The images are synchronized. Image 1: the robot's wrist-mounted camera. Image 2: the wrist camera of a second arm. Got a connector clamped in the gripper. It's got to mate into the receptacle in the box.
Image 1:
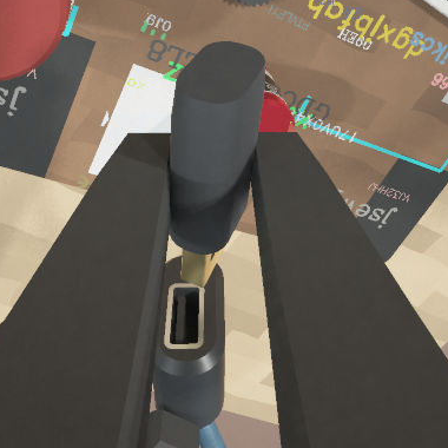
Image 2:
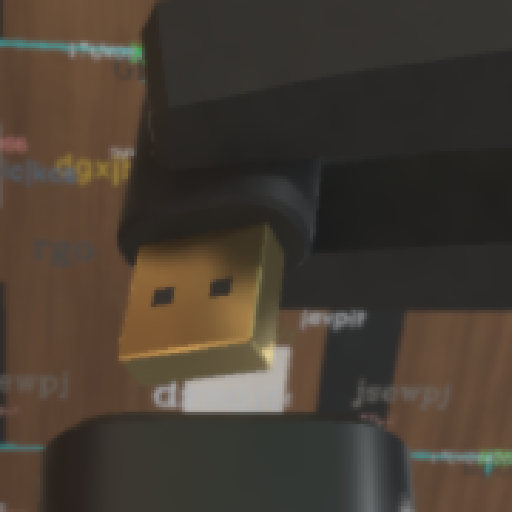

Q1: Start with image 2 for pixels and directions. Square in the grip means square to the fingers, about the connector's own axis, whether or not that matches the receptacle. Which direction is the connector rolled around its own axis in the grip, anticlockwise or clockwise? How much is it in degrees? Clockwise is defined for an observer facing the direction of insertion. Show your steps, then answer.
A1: Across its leading end, its midline runs from (128, 374) to (262, 355)
Square in the fingers, that would run from (120, 357) to (267, 373)
So it's rolled about 24° clockwise
Final answer: Clockwise, 24°
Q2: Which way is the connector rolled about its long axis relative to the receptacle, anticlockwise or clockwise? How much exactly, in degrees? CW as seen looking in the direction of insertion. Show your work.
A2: Across its leading end, its midline runs from (128, 374) to (262, 355)
Matched to the receptacle, that would run from (120, 357) to (267, 373)
So it's rolled about 23° clockwise
Final answer: Clockwise, 23°
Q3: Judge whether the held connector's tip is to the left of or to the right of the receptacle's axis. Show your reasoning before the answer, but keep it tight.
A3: Leading end at (193, 365), receptacle at (261, 441)
Gap along the axis ≈ 8.9 mm
Pushed straight in, it lands at (193, 463)
Its miss has a component of 67.6 px to the left
Scale that way ≈ 12.95 px/mm
Offset = 67.6 / 12.95 = 5.2 mm
Final answer: Left
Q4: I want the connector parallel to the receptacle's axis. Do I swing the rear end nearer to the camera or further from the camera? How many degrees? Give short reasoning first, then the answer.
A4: Leading end at (193, 365)
20 mm back along its center line: (223, 177)
If it were straight, that would be at (193, 166)
The difference has a component of 10.1 px further from the camera
At about 7.44 px/mm, that's 10.1 / 7.44 = 1.4 mm
Its rear end leans asin(1.4 / 20) = 4° that way, so its leading end points nearer to the camera
Final answer: Nearer, 4°
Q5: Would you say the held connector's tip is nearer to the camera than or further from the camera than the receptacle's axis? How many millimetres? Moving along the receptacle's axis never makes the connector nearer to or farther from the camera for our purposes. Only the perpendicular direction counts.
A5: Further, 3.7 mm
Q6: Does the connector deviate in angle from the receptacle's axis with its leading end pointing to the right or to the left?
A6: Left
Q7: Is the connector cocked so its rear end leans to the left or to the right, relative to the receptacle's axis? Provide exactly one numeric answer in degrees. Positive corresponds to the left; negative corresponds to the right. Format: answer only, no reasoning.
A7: -7
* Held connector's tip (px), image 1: (205, 259)
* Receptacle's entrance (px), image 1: (185, 314)
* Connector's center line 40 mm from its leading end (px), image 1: (221, 81)
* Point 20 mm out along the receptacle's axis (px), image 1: (181, 234)
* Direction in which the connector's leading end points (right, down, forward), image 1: [-0.08, 0.78, 0.62]
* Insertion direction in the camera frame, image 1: [-0.01, 0.86, 0.52]
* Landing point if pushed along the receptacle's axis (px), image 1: (205, 291)
